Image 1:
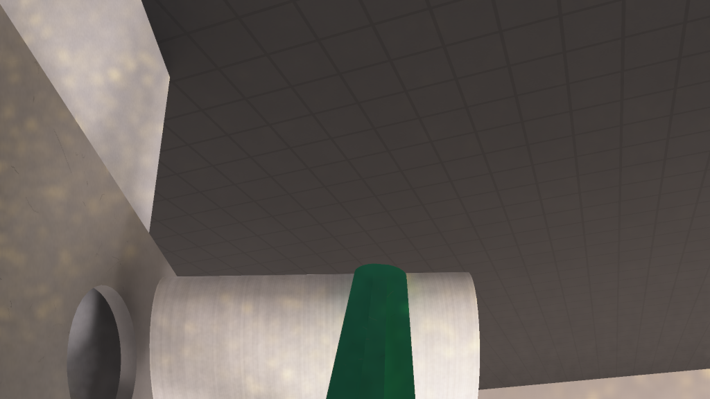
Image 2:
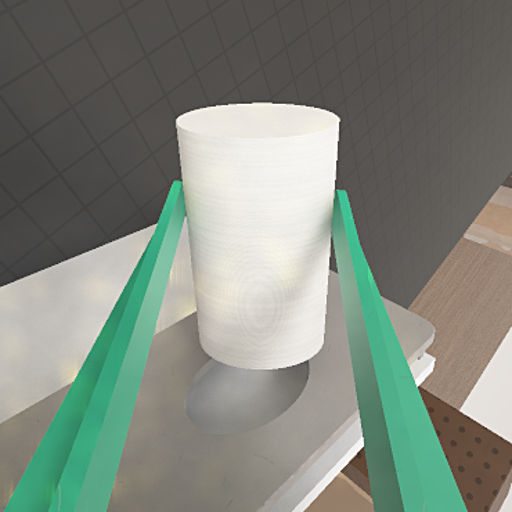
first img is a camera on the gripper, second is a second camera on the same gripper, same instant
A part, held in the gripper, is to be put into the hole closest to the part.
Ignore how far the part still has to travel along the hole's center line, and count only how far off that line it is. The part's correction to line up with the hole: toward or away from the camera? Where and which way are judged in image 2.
Toward
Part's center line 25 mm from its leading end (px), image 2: (260, 273)
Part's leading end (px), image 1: (168, 356)
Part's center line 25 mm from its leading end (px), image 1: (274, 354)

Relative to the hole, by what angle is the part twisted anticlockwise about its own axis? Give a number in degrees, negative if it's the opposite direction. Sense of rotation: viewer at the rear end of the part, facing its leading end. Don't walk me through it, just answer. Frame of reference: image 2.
-46
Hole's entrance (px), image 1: (107, 360)

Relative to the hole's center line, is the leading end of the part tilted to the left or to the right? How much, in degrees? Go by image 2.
0°
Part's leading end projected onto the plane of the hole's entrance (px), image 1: (119, 357)
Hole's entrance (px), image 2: (249, 380)
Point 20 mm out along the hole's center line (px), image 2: (248, 332)
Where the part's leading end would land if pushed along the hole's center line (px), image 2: (261, 362)

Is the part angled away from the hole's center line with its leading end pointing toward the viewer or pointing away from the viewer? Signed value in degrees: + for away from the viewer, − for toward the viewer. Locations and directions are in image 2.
1
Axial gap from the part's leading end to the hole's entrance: 11.3 mm
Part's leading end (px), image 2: (261, 337)
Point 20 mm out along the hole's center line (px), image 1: (197, 358)

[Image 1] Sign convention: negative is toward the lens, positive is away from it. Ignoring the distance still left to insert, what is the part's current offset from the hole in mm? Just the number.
8.3

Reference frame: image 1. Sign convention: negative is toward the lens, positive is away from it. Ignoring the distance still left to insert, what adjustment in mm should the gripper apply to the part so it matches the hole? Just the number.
-8.3
